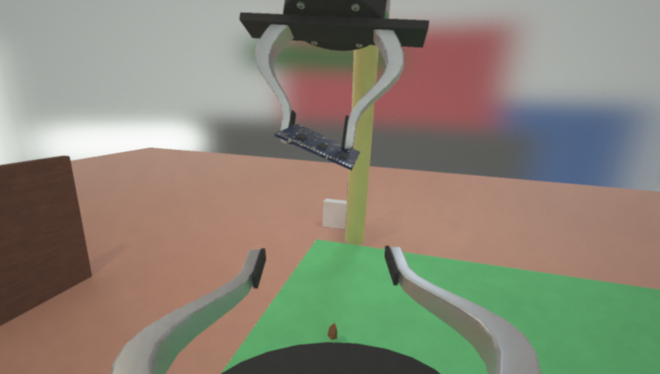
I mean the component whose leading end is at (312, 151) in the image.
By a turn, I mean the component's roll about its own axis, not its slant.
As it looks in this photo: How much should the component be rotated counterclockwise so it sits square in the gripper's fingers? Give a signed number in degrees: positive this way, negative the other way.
18

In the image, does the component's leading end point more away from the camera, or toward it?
toward

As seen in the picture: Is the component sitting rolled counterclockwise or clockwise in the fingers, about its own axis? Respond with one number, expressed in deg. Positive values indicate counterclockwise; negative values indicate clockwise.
-18

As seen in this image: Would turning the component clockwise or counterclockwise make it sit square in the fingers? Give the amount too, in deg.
counterclockwise, 18°
